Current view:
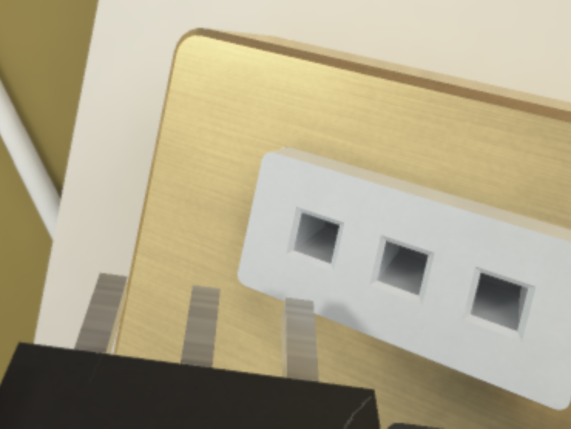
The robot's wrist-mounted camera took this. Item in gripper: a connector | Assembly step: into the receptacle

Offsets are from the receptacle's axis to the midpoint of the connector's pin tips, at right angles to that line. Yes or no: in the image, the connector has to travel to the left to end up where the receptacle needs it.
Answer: No
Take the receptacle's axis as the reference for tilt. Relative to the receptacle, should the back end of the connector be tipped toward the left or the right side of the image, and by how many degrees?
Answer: Toward the left side, 19 degrees
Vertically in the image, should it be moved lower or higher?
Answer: Higher
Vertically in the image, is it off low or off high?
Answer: Low
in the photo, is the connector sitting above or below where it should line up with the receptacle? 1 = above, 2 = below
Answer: 2
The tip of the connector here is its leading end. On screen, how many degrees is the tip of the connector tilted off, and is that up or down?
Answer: 25°, up
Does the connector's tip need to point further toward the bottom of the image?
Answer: Yes
